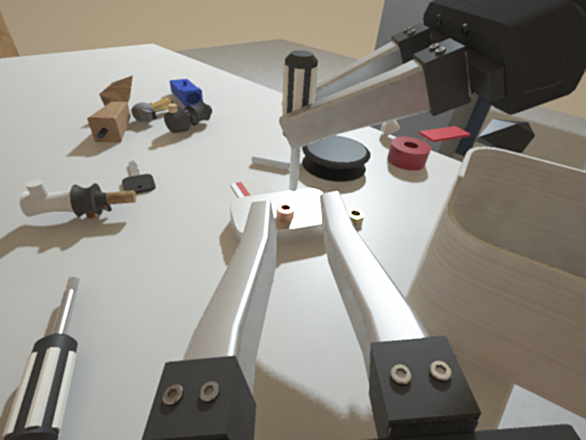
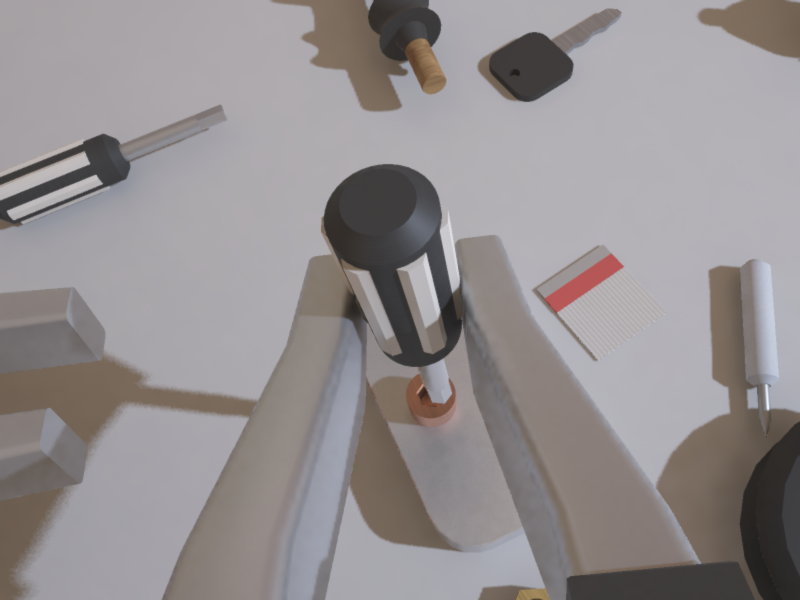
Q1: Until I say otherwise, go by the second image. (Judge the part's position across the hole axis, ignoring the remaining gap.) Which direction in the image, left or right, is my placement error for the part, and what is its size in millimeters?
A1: Right, 2 mm
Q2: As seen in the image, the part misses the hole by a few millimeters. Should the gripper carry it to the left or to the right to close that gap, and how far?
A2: To the left, 2 mm
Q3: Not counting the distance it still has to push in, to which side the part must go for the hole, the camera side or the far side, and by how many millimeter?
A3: To the far side, 4 mm.
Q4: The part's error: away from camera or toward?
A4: Toward the camera.
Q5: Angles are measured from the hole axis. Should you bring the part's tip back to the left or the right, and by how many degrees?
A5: The left, 3°
